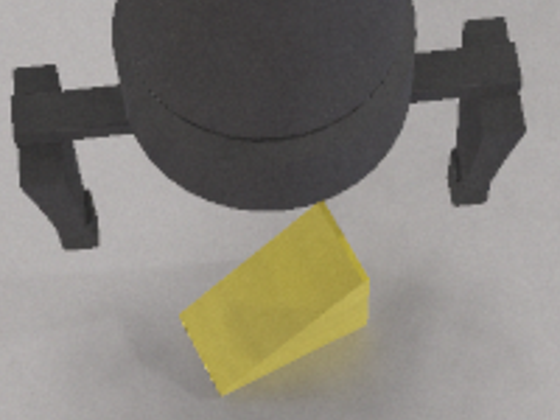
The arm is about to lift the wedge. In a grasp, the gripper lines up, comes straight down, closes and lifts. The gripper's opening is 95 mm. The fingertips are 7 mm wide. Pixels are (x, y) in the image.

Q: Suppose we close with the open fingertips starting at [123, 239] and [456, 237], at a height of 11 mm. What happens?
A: It slips out as the fingers close.
